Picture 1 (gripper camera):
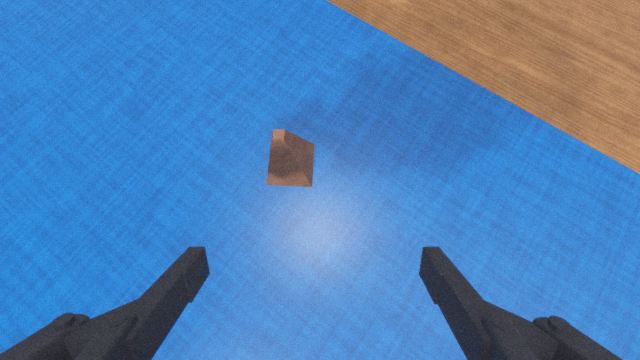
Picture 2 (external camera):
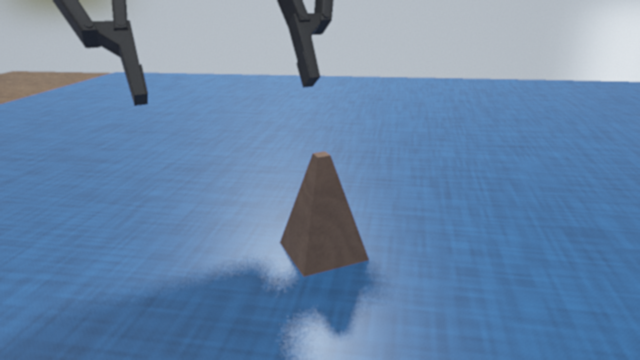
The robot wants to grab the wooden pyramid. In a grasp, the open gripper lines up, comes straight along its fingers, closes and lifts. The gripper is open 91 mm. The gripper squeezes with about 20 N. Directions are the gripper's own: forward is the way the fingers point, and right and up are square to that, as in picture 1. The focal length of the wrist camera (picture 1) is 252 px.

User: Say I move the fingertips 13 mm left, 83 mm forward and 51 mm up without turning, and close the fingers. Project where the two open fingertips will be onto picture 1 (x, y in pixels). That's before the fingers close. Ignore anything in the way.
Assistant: (230, 118) and (366, 117)

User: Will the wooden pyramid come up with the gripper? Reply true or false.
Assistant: false
